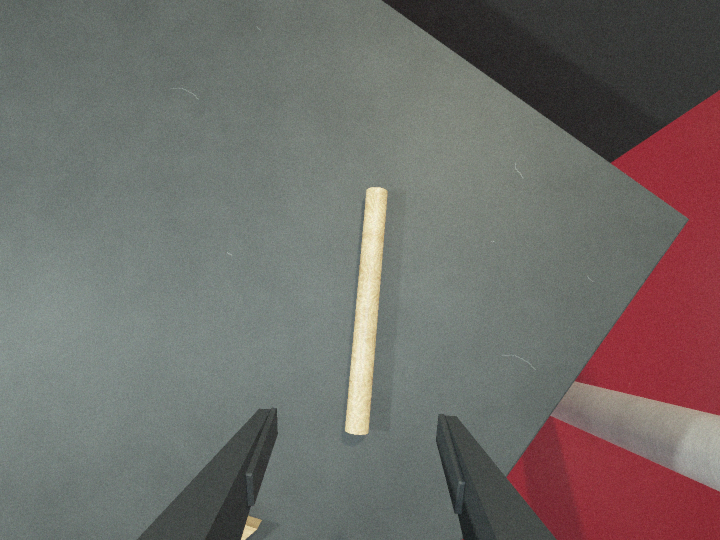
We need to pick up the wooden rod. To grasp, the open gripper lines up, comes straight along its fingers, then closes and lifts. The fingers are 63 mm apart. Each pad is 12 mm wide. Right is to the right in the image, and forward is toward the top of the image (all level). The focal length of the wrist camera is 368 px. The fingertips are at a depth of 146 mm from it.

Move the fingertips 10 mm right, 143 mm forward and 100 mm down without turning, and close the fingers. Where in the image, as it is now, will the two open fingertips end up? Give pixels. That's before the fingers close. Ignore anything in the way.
[328, 179] and [415, 182]

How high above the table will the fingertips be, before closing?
37 mm

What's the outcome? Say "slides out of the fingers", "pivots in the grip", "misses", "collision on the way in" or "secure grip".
misses
